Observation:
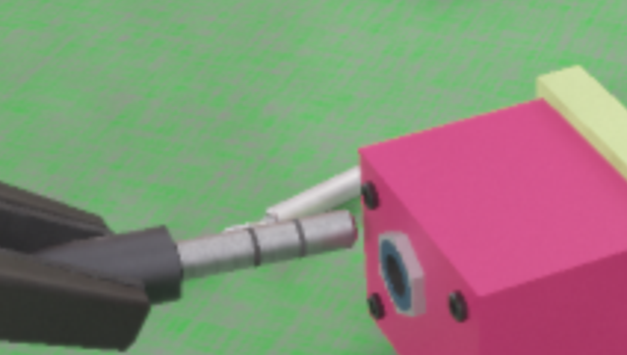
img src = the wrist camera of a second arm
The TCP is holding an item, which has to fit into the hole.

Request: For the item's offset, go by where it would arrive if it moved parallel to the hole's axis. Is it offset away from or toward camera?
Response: Away
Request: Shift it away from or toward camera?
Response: Toward
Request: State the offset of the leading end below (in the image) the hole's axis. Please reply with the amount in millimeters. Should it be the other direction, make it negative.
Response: -9
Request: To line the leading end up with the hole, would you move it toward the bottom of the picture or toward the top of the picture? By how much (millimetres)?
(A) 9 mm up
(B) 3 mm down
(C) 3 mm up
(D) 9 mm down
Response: D
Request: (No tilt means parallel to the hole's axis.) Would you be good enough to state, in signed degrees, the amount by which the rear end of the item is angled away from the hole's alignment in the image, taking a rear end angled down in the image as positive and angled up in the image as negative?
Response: -5°
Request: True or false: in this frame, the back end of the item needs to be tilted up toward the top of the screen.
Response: False
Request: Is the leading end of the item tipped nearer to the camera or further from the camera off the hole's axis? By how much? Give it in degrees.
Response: 0°
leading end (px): (352, 227)
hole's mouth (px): (395, 275)
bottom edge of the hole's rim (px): (402, 297)
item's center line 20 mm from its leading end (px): (233, 250)
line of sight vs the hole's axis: 72°
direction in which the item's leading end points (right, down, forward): [0.92, -0.22, 0.33]
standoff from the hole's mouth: 1 mm
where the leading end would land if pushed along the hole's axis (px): (360, 225)
